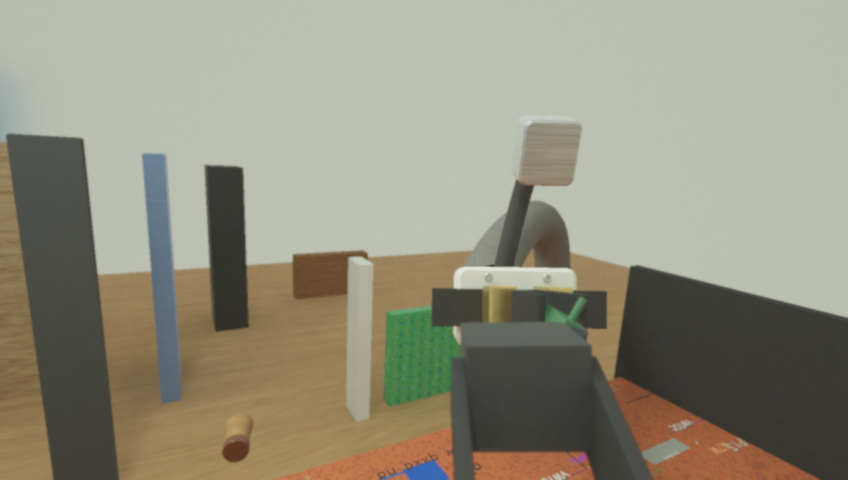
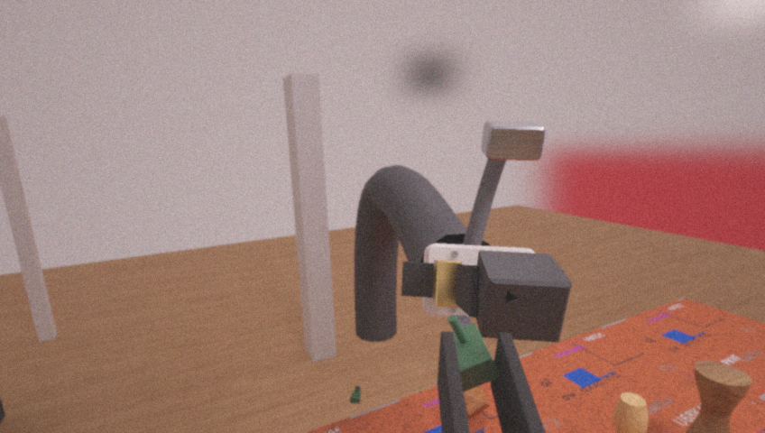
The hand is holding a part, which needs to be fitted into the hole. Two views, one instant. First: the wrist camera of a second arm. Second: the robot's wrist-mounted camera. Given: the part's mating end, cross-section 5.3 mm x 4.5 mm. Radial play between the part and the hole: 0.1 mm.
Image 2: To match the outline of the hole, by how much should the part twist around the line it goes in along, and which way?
Clockwise, 30.4°.
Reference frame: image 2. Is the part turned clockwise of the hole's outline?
No.
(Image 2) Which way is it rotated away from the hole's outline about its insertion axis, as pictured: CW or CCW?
CCW
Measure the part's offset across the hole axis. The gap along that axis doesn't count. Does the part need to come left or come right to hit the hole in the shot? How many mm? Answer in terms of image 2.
Right, 19.6 mm
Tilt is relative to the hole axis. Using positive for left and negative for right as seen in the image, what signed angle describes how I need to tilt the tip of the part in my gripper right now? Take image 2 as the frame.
-1.6°
